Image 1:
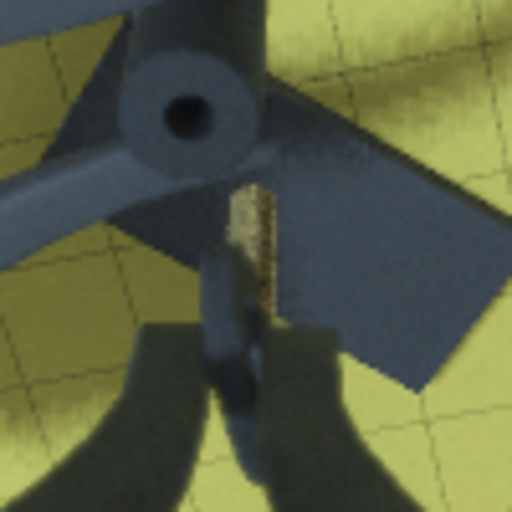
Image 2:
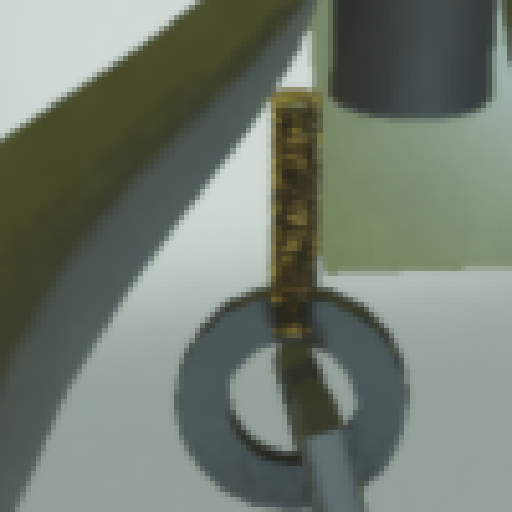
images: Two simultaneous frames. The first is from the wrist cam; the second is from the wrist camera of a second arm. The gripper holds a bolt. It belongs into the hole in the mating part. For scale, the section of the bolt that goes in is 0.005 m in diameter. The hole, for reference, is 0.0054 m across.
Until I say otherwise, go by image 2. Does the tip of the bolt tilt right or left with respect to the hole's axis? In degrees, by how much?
left, 1 deg
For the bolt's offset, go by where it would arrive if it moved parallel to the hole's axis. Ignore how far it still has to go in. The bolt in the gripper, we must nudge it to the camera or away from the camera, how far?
To the camera, 4.5 mm.
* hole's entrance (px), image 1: [189, 118]
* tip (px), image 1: [253, 204]
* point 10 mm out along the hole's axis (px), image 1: [184, 165]
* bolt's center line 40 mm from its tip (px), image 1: [244, 432]
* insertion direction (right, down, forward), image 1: [-0.02, -0.56, 0.83]
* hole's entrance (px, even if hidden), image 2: [410, 98]
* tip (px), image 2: [295, 93]
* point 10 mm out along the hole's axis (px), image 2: [407, 206]
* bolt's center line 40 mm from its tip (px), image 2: [291, 501]
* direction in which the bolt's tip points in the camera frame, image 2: [0.03, -0.98, -0.18]
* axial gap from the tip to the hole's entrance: 1.0 mm
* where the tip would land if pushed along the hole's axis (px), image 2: [295, 83]
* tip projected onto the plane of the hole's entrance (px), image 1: [253, 200]
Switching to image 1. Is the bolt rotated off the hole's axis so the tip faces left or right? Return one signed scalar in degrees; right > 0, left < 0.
0
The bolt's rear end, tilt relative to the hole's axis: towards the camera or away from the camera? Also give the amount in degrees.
towards, 1 deg
